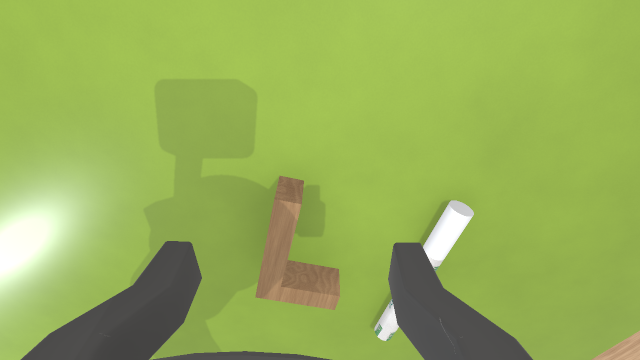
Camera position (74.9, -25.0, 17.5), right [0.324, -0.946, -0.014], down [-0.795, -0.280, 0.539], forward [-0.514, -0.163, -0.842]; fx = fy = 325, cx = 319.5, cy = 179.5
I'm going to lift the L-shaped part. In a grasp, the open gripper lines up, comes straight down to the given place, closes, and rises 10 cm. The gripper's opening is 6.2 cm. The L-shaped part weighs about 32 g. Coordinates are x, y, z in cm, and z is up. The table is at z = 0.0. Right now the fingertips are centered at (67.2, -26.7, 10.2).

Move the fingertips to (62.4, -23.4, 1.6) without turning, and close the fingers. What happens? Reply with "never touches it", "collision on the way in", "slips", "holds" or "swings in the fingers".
collision on the way in

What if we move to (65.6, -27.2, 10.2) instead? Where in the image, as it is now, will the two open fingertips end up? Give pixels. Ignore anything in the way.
(205, 295) and (383, 297)

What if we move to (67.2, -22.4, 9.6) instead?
(67, 215) and (263, 215)

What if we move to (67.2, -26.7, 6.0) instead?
(229, 189) and (374, 189)
